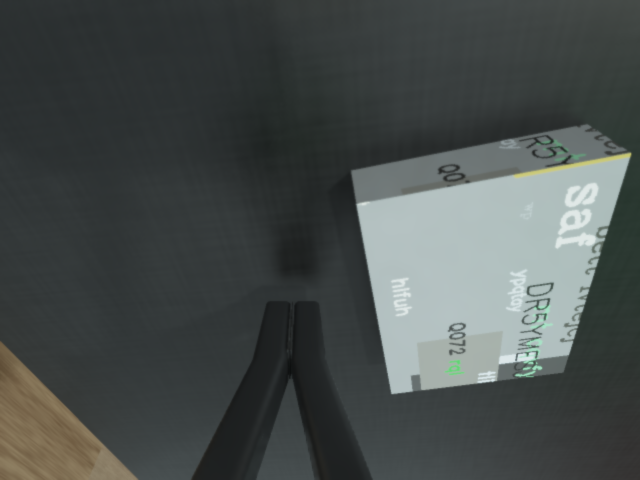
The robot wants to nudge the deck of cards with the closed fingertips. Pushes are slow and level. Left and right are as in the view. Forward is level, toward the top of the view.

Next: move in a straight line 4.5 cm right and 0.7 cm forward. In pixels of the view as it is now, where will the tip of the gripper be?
[420, 300]

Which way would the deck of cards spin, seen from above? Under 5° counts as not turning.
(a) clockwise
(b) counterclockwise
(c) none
c

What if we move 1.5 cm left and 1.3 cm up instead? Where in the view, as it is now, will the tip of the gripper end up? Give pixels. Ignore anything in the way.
[247, 345]

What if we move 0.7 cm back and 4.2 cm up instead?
[287, 444]
